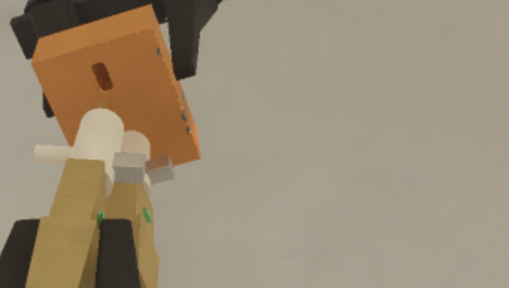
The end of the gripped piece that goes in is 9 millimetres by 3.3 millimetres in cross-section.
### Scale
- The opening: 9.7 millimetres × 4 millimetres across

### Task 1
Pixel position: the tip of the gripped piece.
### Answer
[105, 114]
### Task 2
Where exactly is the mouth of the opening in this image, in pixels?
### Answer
[102, 77]
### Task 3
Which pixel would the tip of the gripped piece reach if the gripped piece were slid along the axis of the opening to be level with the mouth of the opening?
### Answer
[109, 75]
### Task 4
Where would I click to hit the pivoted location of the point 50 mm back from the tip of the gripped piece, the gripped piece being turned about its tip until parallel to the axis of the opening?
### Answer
[91, 264]
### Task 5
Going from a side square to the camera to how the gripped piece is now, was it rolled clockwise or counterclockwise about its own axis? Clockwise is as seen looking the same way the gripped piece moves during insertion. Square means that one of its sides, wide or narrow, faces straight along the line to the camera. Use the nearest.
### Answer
Counterclockwise
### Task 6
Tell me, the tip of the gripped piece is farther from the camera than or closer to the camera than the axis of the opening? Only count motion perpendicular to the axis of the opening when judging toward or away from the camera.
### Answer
Closer
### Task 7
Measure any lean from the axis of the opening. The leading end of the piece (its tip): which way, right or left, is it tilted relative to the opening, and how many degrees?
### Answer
Right, 6°
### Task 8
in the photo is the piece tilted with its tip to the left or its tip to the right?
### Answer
right
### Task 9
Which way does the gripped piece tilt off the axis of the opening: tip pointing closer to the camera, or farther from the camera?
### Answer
Closer
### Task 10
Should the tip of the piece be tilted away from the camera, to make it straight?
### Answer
Yes
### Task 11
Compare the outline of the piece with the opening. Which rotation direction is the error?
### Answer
Clockwise
